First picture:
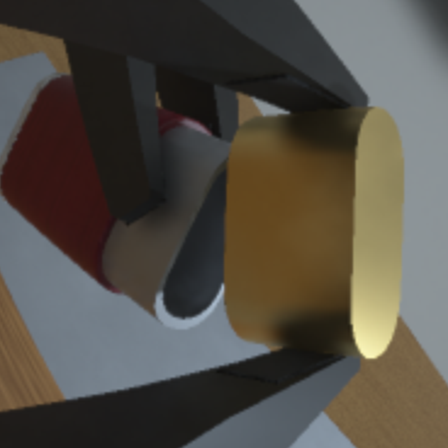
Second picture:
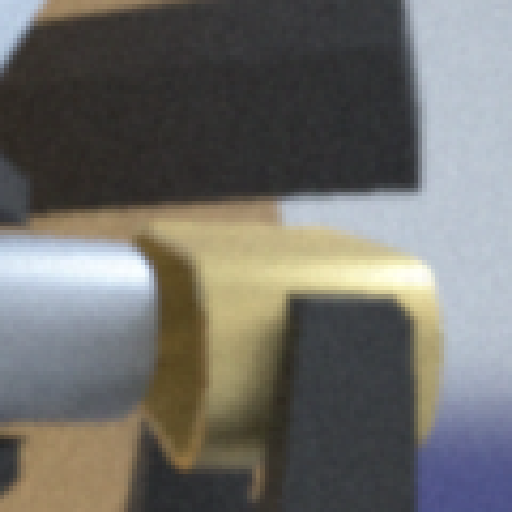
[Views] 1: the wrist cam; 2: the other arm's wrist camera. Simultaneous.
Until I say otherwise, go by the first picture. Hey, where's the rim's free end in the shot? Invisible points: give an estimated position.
[215, 242]

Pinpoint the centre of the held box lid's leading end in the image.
[260, 229]

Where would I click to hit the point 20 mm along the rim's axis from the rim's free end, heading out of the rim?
[273, 275]

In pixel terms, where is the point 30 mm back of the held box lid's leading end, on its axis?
[379, 232]

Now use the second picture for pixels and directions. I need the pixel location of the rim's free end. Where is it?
[62, 332]

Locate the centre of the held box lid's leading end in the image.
[157, 333]

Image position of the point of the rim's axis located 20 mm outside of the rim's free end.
[179, 335]

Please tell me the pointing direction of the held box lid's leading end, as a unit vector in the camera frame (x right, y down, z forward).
[-1.00, 0.00, -0.09]

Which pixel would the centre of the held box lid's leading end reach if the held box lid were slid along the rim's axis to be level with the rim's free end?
[89, 331]

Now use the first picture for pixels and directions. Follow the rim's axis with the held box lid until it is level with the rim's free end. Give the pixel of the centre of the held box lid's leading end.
[229, 213]

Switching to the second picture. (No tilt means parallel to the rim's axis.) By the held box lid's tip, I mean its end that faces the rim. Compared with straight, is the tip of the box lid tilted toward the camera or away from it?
The tip is tilted 21° away from the camera.

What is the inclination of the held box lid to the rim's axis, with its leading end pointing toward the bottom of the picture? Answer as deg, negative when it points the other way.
+1

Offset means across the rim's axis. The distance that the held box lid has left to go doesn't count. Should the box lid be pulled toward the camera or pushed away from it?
pushed

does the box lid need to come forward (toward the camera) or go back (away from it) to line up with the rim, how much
back, 8 mm

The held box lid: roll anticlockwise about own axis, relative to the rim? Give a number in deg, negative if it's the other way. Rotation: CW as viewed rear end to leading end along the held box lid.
+13

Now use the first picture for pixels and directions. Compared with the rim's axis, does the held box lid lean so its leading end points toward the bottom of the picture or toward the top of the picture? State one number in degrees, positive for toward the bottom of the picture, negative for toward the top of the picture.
+21
